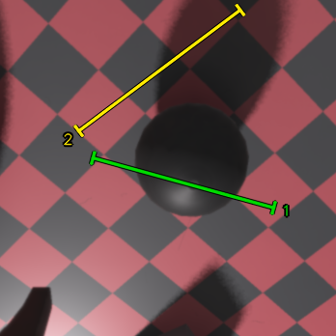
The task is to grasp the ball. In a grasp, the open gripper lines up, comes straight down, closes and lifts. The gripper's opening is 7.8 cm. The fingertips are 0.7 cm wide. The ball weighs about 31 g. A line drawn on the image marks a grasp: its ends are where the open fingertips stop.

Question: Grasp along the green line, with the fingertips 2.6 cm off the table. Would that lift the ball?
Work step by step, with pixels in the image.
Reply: Open fingertips: [93, 158] and [273, 207]
Way in: clear.
The fingers overlap it by 1.9 cm from their tips.
Width at the pads: 4.3 cm
Once gripped, the pads press on it about 20° from head-on.
Weight: about 31 g
Center of mass: [191, 160], 0.9 cm horizontally from the middle of where it's gripped
The pads can hold that.
Answer: Yes
